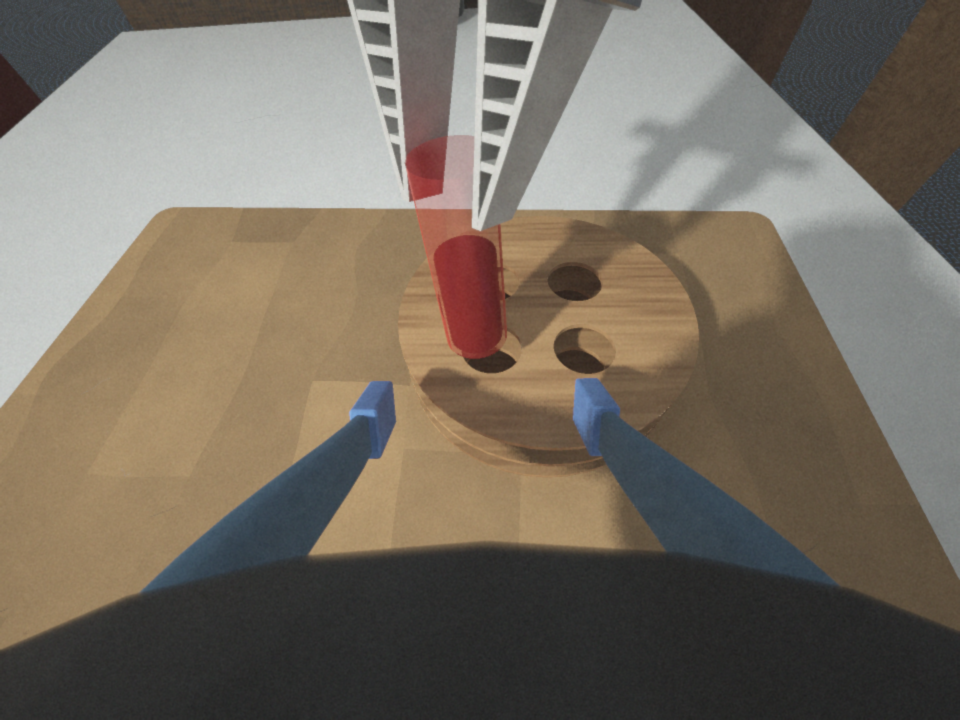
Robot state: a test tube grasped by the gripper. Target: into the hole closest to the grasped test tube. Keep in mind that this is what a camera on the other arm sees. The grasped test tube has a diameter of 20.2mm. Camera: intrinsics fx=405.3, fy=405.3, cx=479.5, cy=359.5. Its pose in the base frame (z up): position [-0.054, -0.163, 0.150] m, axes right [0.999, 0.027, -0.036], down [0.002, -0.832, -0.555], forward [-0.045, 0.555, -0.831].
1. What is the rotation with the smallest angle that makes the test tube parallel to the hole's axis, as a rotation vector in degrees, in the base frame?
[4, 3, 0]
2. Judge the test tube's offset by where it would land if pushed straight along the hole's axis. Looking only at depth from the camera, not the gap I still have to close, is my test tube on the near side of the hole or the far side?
It's on the near side.
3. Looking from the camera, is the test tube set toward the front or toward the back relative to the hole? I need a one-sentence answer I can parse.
It is set toward the front.
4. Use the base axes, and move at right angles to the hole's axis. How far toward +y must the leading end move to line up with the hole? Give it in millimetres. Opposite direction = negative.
4.3
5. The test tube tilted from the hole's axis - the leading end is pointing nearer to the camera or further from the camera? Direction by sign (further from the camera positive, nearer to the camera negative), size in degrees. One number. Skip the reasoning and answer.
-5
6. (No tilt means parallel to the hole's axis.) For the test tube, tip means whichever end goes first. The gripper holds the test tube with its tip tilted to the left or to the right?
The tip is tilted to the right.
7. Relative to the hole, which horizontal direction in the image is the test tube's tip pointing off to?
Right
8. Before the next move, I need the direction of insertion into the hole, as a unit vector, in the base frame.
[0.00, 0.00, -1.00]
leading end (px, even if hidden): (477, 336)
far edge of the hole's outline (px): (490, 324)
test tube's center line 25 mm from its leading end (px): (468, 278)
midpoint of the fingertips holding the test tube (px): (456, 209)
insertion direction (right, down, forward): [0.04, 0.56, 0.83]
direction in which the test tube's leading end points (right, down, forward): [0.09, 0.62, 0.78]
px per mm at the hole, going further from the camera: 2.2
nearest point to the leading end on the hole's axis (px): (491, 326)
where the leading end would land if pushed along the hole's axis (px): (478, 357)
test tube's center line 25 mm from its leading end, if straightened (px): (473, 283)
